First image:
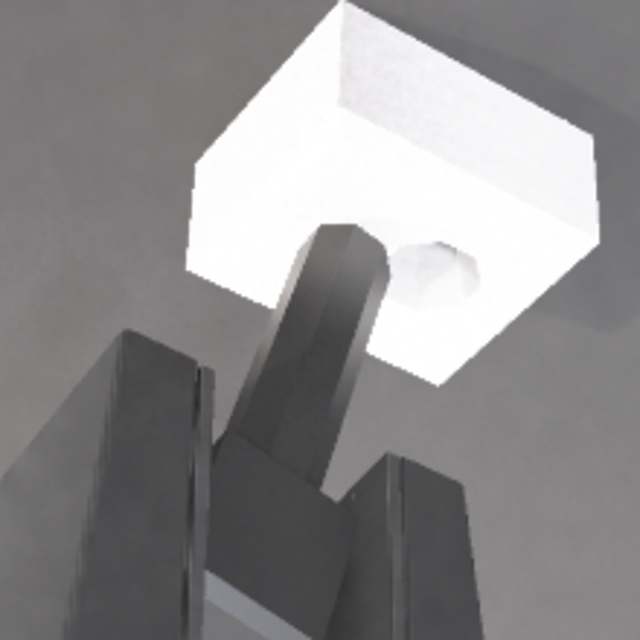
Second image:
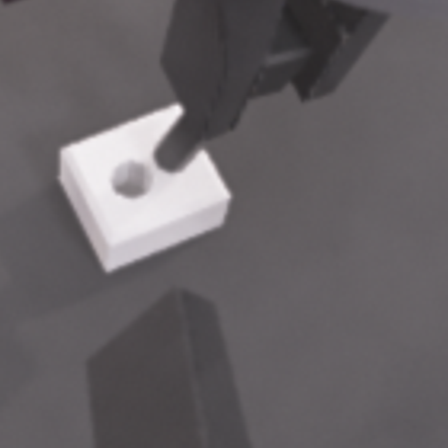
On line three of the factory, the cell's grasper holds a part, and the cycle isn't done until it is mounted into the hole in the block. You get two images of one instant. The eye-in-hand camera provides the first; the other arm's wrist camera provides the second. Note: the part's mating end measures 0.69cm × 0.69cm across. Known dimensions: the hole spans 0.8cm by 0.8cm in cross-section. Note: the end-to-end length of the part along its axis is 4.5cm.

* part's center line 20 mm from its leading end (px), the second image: (212, 106)
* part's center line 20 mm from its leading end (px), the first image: (289, 412)

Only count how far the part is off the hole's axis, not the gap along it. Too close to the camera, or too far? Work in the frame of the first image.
Too close.

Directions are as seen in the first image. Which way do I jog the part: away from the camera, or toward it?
away

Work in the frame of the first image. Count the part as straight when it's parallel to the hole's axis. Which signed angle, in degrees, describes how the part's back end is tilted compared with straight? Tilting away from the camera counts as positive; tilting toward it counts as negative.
-14°

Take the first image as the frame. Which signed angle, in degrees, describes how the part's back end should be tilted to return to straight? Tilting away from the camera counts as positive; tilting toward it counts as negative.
+14°
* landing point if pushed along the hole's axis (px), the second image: (168, 163)
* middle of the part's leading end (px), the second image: (169, 158)
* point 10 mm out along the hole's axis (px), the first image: (429, 375)
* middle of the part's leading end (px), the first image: (345, 261)

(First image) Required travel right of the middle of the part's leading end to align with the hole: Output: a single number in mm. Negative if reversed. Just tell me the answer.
7

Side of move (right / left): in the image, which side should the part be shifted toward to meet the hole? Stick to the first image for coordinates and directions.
Right
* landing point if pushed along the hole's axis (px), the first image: (346, 241)

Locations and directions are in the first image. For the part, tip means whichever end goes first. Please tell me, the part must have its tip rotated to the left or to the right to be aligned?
To the left.
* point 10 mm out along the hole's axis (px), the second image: (135, 154)
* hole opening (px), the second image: (131, 179)
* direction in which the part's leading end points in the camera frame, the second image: [-0.30, 0.46, 0.83]
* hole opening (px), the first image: (429, 279)

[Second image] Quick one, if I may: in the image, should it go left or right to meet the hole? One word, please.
left

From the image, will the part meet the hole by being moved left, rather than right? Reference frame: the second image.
Yes
